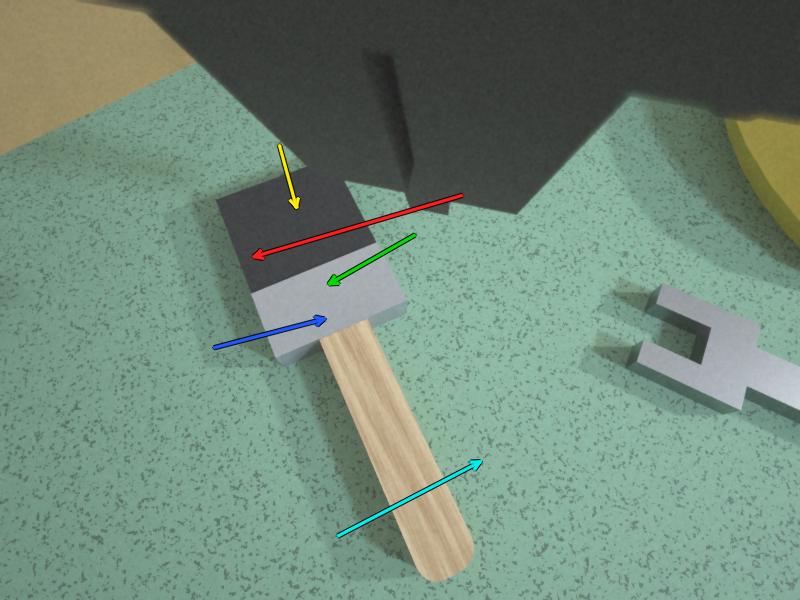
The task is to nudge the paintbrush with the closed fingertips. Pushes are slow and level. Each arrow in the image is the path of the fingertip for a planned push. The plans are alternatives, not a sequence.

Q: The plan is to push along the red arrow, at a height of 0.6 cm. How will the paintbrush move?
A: It slides, and turns counterclockwise by about 35° (seen from above).

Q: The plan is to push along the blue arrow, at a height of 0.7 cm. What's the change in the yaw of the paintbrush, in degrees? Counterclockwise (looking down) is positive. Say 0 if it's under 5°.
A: 0

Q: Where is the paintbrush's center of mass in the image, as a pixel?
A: (336, 314)
